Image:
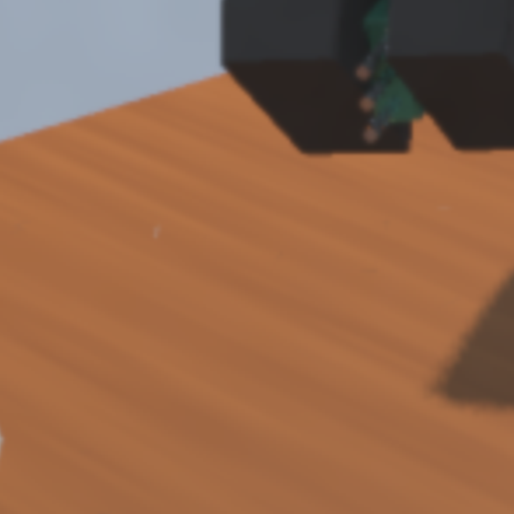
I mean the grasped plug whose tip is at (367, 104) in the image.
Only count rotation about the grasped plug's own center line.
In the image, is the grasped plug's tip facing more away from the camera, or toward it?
toward

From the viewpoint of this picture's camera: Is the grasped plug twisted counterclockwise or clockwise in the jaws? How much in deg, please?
clockwise, 1°
